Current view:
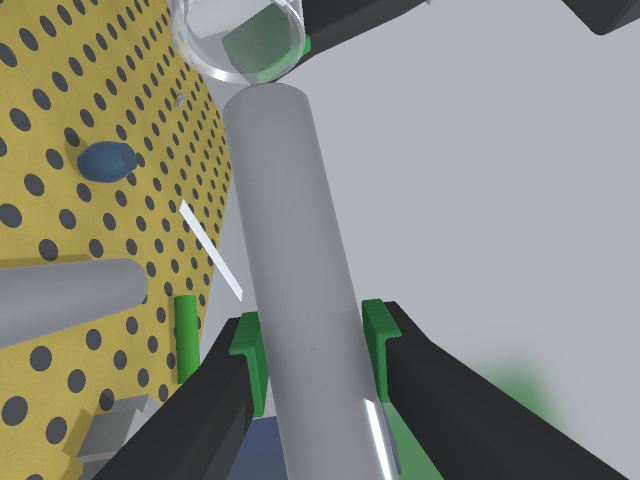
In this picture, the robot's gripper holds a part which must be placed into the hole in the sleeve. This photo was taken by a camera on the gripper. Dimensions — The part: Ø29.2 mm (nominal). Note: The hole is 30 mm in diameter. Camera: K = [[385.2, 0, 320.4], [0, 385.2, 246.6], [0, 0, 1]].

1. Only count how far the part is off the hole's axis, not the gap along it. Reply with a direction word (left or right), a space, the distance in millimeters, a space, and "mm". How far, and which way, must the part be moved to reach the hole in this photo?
left 6 mm
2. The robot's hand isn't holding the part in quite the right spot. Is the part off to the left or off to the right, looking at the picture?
It's off to the right.
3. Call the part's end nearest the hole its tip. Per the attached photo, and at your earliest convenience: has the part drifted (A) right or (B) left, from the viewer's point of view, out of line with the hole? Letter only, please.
A
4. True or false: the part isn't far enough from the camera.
False
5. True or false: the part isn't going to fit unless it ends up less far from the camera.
True
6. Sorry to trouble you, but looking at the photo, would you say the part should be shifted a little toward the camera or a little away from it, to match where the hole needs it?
toward
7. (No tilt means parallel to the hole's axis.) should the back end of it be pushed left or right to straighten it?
left
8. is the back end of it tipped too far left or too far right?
right
